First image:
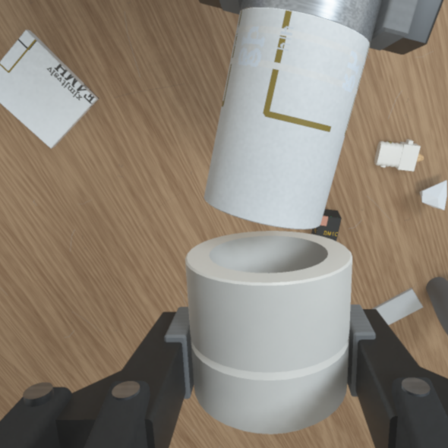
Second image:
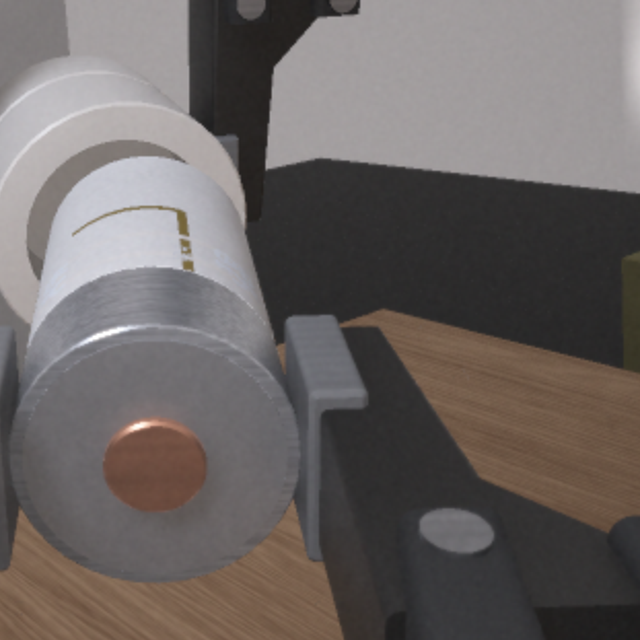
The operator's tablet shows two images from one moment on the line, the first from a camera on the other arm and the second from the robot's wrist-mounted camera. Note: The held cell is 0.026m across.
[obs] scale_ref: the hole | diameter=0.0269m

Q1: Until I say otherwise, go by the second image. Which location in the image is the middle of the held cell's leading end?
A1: (147, 249)

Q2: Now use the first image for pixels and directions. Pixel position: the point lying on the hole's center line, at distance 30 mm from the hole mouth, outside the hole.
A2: (266, 115)

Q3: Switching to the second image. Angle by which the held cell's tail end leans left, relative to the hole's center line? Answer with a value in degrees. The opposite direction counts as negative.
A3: +14

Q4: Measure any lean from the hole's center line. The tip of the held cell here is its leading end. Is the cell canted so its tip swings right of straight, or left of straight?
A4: Right

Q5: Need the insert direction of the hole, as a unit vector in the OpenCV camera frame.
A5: [-0.24, -0.27, 0.93]

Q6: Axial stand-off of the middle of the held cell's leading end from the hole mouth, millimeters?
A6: 10 mm

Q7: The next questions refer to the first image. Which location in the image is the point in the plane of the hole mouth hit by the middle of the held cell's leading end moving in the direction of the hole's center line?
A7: (263, 253)

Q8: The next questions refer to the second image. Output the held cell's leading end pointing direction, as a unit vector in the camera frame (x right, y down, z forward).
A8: [0.01, -0.28, 0.96]

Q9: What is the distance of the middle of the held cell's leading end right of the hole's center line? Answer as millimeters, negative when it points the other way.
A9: +1

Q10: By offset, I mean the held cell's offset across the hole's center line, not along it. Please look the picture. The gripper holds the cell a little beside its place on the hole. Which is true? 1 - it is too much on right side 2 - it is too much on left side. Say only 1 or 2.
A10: 1

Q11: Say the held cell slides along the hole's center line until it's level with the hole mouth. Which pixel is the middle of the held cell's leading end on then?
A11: (129, 224)

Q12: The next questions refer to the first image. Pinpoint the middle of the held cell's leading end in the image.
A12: (262, 210)

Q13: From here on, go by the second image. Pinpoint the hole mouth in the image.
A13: (121, 231)

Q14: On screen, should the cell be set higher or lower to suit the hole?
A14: lower

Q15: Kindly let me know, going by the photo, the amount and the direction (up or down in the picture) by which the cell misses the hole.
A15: Up, 1 mm

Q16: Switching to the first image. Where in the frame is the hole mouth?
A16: (268, 251)

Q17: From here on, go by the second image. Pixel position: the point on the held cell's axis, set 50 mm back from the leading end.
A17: (154, 461)

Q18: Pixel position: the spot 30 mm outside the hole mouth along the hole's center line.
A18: (181, 322)

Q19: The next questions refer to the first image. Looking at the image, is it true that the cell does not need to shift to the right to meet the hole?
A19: No

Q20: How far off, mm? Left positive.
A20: 1 mm
